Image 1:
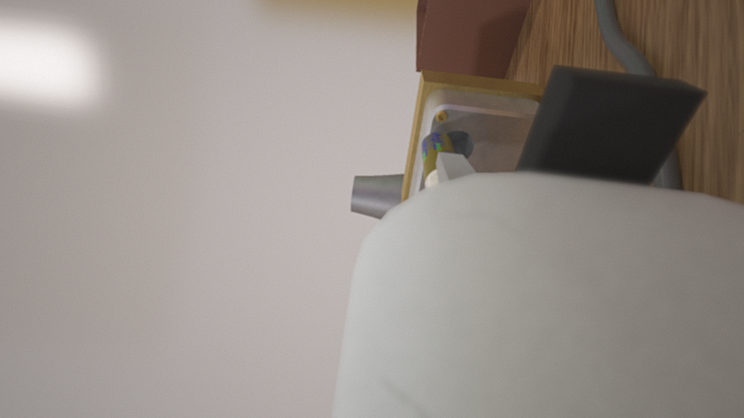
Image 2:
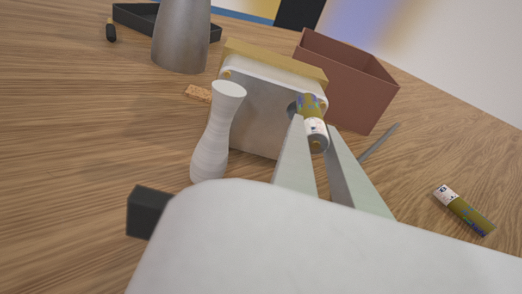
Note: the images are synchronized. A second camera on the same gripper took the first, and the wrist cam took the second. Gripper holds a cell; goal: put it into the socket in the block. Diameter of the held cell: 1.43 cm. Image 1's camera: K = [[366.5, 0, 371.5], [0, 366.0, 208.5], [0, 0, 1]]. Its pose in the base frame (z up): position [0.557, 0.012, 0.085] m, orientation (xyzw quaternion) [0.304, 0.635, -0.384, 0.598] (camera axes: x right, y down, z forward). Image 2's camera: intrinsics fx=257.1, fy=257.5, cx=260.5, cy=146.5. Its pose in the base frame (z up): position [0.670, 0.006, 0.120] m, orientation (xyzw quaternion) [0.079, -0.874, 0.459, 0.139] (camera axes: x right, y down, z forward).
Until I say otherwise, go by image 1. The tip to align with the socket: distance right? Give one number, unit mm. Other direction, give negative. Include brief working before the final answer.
Tip at (436, 146), socket at (456, 147)
Gap along the axis ≈ 5.6 mm
Pushed straight in, it lands at (435, 141)
Its miss has a component of 18.6 px left
Scale that way ≈ 2.14 px/mm
Offset = 18.6 / 2.14 = 8.7 mm
Answer: 8.7
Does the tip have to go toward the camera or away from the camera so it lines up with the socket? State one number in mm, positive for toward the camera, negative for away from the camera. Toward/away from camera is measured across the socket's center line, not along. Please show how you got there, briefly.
Image 1: tip at (436, 146), socket at (456, 147)
Image 2: tip at (307, 102), socket at (298, 111)
Let g be the gap along the axis, d the offset away from image 1's camera, and s the offset to the right in image 1
s ≈ -8.7 mm
In image 1 it looks -3.5 mm out along the axis: 0.39 g + 0.92 d + 0.06 s = -3.5
In image 2 it looks -4.2 mm out along the axis: 0.46 g - 0.15 d + 0.87 s = -4.2
Solving: g = 5.5 mm, d = -5.6 mm
Answer: -5.6
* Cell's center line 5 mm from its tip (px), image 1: (437, 150)
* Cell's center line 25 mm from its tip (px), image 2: (310, 120)
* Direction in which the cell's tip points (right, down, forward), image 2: [0.06, -0.56, 0.82]
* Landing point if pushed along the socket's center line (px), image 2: (305, 98)
